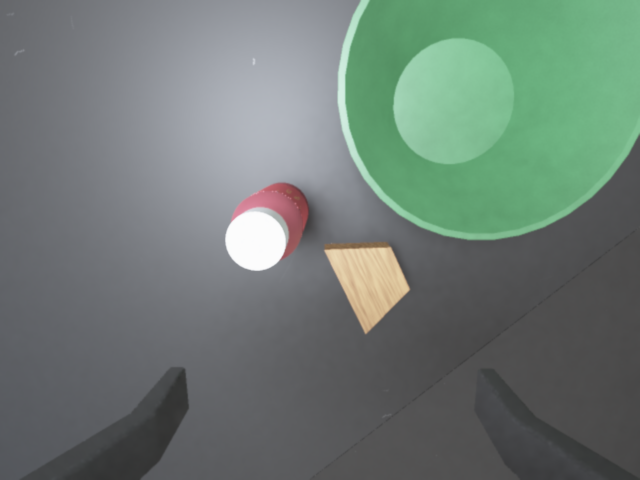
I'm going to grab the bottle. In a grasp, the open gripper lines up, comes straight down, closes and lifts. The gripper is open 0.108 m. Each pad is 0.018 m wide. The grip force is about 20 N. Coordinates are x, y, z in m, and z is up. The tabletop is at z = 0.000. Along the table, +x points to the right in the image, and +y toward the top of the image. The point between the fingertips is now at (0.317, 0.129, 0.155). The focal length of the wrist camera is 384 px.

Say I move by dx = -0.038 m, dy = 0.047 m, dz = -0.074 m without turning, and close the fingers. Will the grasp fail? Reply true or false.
false

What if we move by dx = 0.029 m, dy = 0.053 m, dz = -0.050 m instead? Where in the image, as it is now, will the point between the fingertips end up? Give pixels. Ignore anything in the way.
(392, 226)

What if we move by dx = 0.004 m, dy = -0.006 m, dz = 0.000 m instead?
(340, 405)

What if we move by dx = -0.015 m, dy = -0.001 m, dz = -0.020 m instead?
(295, 364)

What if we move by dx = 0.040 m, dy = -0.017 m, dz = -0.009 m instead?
(427, 413)

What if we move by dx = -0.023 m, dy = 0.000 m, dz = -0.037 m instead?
(280, 342)

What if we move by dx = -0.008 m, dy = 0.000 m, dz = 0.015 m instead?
(307, 417)

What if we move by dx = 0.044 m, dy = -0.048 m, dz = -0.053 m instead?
(412, 411)

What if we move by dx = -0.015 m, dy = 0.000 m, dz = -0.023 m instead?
(296, 356)
